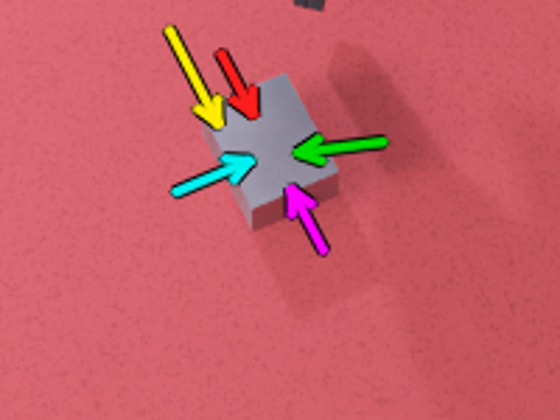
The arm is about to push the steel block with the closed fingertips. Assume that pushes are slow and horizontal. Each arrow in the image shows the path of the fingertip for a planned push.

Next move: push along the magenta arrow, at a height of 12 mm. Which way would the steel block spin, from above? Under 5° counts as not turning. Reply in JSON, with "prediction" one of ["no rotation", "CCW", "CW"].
{"prediction": "no rotation"}
